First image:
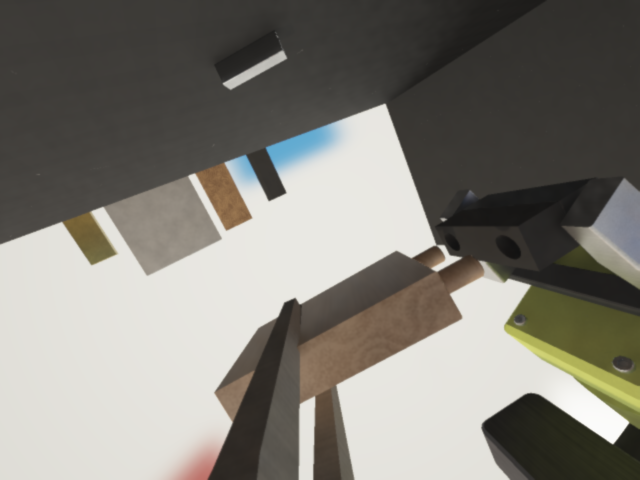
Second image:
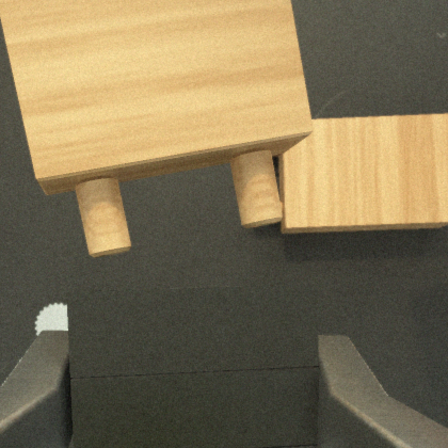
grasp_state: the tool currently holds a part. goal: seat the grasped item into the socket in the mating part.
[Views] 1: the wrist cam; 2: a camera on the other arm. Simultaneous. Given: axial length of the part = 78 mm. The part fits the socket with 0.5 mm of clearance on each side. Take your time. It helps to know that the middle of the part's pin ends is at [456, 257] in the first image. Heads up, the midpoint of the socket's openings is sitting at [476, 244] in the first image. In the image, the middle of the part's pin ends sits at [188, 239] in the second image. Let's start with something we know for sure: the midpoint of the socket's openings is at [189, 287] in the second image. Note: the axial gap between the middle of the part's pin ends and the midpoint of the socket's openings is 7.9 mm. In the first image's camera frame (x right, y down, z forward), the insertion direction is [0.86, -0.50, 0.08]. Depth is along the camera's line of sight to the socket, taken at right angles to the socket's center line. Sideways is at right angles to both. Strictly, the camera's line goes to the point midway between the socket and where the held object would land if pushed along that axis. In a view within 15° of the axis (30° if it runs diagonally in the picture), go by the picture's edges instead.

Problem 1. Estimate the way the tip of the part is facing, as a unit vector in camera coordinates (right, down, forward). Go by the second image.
[0.20, 0.98, 0.09]

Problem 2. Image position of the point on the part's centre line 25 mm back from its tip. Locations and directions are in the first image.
[387, 295]

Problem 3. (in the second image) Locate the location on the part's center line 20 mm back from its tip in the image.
[164, 116]

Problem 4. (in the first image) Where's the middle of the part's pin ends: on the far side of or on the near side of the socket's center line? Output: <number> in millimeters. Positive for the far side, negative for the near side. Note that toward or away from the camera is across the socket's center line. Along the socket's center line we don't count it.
0

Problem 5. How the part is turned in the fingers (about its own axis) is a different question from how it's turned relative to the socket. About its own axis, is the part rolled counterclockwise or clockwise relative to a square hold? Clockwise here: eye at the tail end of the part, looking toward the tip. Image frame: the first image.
counterclockwise

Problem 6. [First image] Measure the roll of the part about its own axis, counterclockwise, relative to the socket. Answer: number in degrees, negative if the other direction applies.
3

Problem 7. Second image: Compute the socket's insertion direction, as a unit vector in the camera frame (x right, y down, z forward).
[0.03, 1.00, 0.06]

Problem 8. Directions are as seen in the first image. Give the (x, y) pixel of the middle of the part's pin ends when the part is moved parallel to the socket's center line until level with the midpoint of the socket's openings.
[476, 245]

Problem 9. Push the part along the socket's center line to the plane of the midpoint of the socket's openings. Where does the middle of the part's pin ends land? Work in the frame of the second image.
[190, 287]

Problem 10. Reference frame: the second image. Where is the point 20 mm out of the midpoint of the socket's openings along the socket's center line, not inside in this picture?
[185, 165]

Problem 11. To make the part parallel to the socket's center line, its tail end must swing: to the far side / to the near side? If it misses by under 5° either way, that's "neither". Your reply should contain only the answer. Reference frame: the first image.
near side

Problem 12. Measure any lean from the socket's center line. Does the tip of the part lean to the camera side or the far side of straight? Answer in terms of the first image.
It leans to the camera side, by 9°.

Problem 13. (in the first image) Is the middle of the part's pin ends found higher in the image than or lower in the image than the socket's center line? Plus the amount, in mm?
0 mm

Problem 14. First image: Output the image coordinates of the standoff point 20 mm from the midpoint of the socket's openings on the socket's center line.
[424, 275]

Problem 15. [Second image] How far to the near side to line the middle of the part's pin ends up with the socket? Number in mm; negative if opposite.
0

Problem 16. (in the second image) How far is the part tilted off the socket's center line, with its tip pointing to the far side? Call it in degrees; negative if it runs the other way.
2

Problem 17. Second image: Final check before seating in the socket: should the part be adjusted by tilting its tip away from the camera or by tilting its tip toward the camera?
It should be adjusted by tilting its tip 2° toward the camera.
